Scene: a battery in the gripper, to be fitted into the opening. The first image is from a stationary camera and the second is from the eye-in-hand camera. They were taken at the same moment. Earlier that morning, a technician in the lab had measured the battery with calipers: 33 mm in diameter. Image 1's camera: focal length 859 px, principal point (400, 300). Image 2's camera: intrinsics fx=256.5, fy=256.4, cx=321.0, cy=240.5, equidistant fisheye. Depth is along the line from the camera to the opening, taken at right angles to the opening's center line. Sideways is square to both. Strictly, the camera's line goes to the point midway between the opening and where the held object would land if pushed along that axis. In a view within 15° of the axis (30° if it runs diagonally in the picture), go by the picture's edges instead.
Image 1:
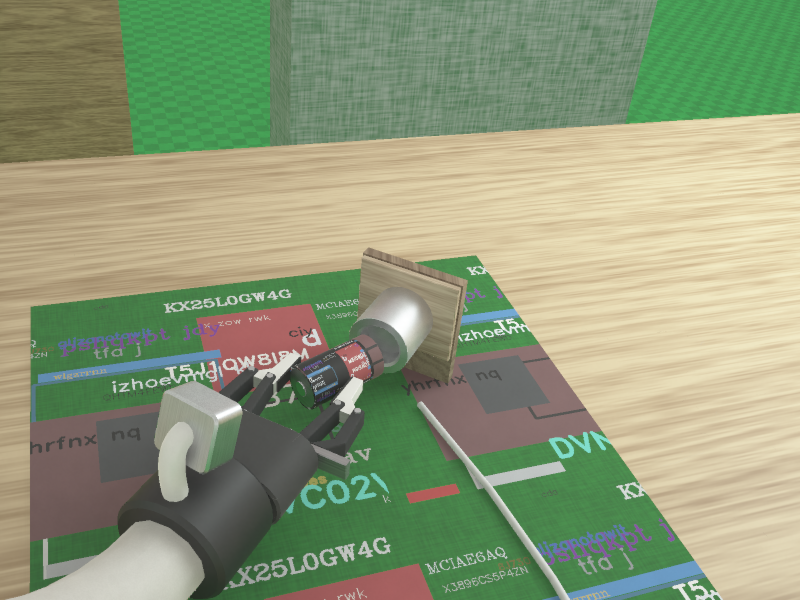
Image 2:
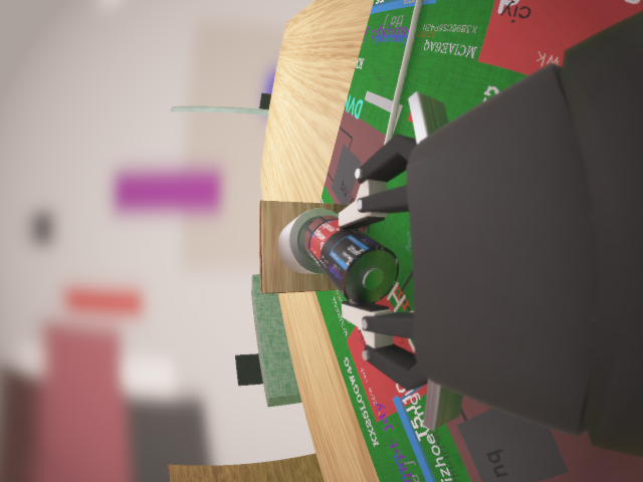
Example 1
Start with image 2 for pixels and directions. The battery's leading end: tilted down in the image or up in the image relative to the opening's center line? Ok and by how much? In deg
up, 25°

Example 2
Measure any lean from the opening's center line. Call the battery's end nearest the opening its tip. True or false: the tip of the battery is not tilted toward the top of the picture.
False

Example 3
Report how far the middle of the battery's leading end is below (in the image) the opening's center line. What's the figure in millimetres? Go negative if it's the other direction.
-1

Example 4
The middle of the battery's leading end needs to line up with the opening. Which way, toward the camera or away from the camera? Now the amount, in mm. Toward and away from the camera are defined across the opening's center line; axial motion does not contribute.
away, 1 mm
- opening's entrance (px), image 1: (377, 346)
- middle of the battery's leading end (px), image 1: (370, 355)
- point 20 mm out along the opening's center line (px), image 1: (365, 361)
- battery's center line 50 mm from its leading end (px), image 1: (314, 382)
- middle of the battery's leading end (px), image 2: (326, 238)
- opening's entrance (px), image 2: (321, 240)
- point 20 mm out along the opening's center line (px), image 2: (332, 237)
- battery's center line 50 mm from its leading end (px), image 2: (361, 268)
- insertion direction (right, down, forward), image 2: [-0.33, 0.10, 0.94]
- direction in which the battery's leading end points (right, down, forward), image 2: [-0.35, -0.33, 0.88]
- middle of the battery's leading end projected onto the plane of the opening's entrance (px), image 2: (320, 240)
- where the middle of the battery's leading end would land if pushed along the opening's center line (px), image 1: (378, 345)

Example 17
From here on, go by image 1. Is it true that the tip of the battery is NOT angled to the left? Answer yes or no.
yes

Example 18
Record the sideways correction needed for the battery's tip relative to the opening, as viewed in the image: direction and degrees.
Left, 22°
